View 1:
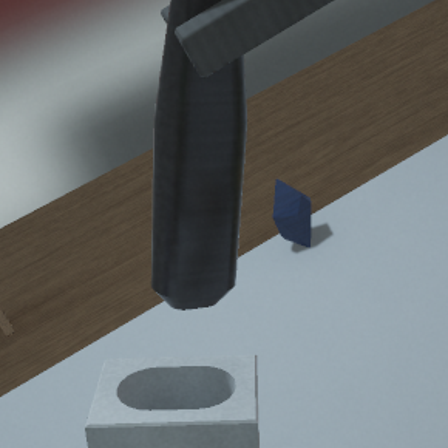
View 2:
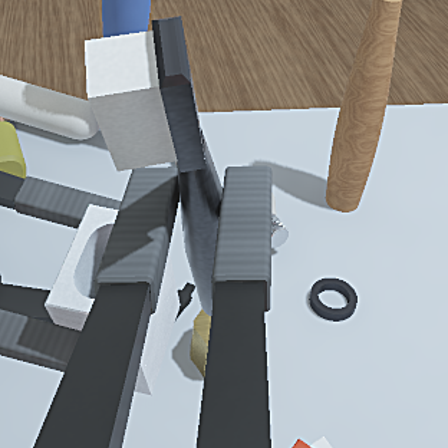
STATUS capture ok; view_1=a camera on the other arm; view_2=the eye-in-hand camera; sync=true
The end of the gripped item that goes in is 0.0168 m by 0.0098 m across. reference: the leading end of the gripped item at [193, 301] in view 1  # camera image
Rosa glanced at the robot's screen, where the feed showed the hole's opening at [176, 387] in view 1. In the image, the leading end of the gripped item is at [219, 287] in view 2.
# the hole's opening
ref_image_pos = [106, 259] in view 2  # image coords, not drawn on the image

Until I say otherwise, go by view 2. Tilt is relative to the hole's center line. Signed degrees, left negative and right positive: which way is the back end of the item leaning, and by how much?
-3°
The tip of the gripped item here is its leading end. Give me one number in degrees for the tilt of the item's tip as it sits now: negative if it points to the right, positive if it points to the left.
-3°
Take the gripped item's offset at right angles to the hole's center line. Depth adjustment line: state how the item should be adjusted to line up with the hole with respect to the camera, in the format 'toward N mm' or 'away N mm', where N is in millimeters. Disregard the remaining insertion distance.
away 15.3 mm
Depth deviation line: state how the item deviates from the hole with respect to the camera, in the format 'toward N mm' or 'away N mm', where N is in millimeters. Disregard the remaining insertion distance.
toward 15.3 mm
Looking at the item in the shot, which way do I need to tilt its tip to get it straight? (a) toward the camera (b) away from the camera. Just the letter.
a
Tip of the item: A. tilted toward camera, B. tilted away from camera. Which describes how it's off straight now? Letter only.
B
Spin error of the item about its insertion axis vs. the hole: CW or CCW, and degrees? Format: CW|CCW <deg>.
CCW 24
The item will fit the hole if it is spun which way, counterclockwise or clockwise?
clockwise
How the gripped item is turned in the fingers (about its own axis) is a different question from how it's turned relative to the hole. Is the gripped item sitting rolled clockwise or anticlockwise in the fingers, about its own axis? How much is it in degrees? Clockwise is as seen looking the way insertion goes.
Anticlockwise, 11°
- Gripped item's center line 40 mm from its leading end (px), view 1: [202, 98]
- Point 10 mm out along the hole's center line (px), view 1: [172, 335]
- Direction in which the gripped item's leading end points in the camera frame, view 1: [-0.10, 0.87, 0.48]
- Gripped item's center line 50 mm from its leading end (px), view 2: [201, 201]
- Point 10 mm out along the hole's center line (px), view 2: [99, 240]
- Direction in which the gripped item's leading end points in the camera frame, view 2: [-0.03, 0.58, 0.81]
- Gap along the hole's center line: 0.0006 m
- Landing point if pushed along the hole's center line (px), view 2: [220, 288]
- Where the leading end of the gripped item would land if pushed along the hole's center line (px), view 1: [193, 304]
